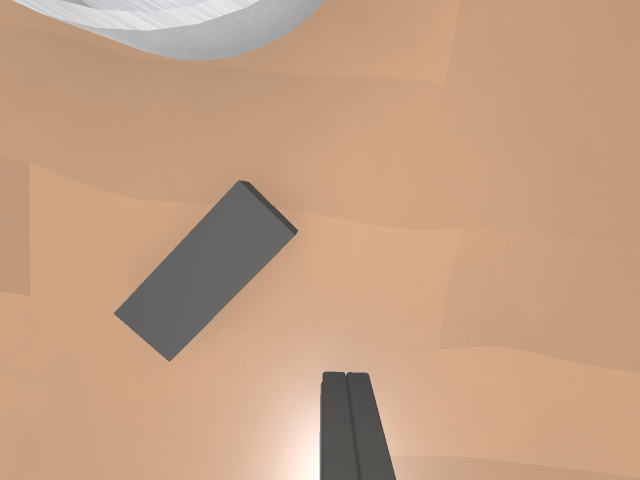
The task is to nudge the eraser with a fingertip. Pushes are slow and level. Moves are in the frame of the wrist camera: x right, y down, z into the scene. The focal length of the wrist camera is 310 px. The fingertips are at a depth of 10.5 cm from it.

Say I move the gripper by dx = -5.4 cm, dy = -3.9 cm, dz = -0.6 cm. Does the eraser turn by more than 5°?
Yes.
